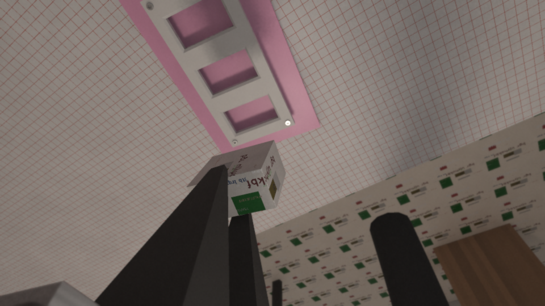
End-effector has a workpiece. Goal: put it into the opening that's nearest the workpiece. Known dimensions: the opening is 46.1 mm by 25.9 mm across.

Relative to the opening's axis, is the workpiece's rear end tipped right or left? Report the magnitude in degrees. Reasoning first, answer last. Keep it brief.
Leading end at (249, 164)
30 mm back along its center line: (236, 186)
If it were straight, that would be at (245, 196)
The difference has a component of 9.6 px left
At about 1.72 px/mm, that's 9.6 / 1.72 = 5.6 mm
Its rear end leans asin(5.6 / 30) = 11° that way, so its leading end points right
Answer: 11 deg left

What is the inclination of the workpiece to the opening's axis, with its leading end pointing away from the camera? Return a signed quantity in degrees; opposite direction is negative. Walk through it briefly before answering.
Leading end at (249, 164)
30 mm back along its center line: (236, 186)
If it were straight, that would be at (245, 196)
The difference has a component of 7.6 px closer to the camera
At about 1.23 px/mm, that's 7.6 / 1.23 = 6.2 mm
Its rear end leans asin(6.2 / 30) = 12° that way, so its leading end points farther from the camera
Answer: +12

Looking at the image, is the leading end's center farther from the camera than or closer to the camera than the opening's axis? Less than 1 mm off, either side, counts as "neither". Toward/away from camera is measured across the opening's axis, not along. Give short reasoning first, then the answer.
Leading end at (249, 164), opening at (250, 116)
Gap along the axis ≈ 91.2 mm
Pushed straight in, it lands at (256, 102)
Its miss has a component of 14.5 px closer to the camera
Scale that way ≈ 0.95 px/mm
Offset = 14.5 / 0.95 = 15.3 mm
Answer: closer
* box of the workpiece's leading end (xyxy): [212, 139, 286, 186]
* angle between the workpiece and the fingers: 16 deg
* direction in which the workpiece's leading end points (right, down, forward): [0.15, -0.39, 0.91]
